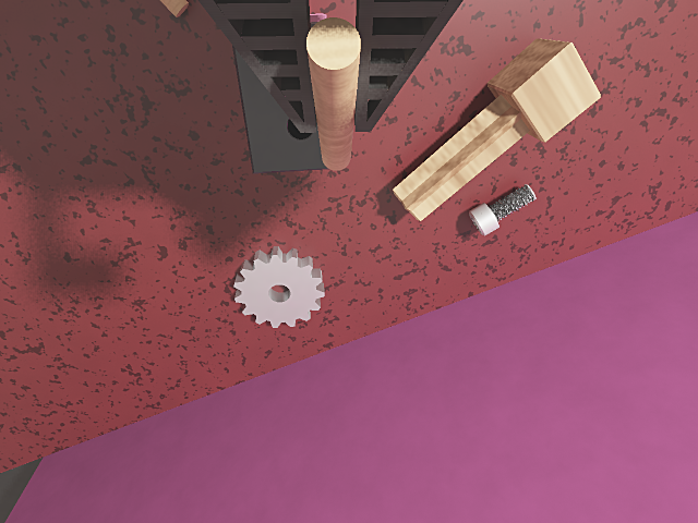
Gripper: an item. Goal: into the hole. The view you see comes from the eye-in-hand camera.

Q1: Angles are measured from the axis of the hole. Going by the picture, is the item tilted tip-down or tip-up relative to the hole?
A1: tip-down
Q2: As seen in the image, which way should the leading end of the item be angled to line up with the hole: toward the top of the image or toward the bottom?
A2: top
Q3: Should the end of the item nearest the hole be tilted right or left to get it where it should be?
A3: left
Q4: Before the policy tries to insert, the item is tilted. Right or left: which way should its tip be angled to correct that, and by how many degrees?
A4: Left, 3 degrees
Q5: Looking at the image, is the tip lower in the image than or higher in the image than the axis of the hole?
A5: Lower
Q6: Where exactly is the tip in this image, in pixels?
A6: (336, 156)
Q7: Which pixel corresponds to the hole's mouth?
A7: (300, 126)
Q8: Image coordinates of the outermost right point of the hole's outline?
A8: (313, 126)
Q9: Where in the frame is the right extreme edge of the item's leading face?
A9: (350, 155)
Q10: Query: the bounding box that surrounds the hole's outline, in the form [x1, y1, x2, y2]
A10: [287, 113, 313, 139]
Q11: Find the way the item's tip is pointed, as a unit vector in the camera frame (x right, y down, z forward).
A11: [-0.02, 0.06, 1.00]
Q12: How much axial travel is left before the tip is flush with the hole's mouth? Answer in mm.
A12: Unclear when looking along the axis: probably 29 to 46 mm. A look from the side would help.
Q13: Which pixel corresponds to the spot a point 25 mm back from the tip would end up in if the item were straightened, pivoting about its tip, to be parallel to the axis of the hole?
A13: (342, 186)
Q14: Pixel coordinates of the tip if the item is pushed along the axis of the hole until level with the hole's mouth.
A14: (330, 128)
